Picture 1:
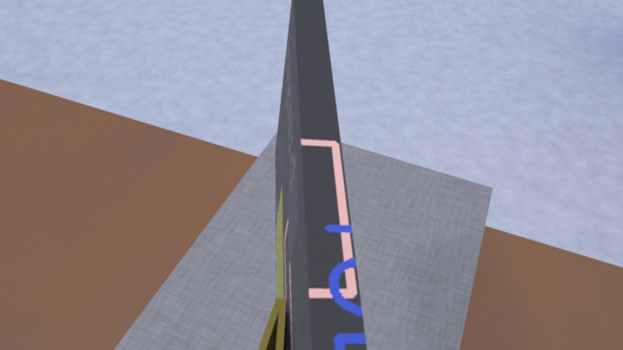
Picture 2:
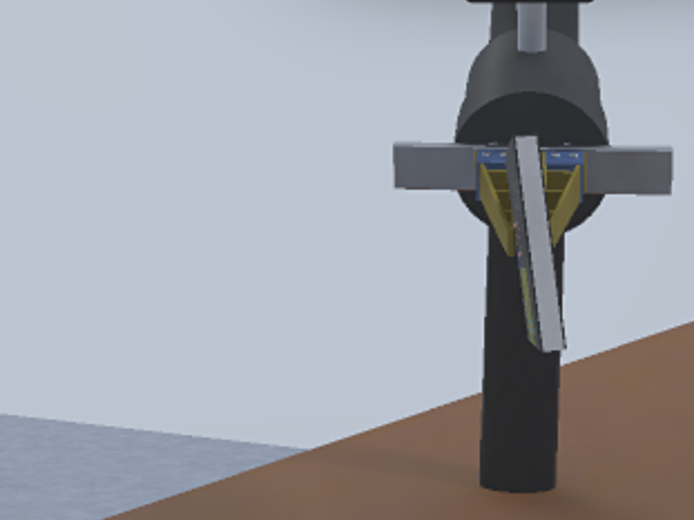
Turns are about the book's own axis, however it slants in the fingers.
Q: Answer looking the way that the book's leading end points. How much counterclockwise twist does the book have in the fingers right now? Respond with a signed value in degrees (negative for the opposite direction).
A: -7.3
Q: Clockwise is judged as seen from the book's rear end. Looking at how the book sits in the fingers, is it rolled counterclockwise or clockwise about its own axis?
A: Clockwise
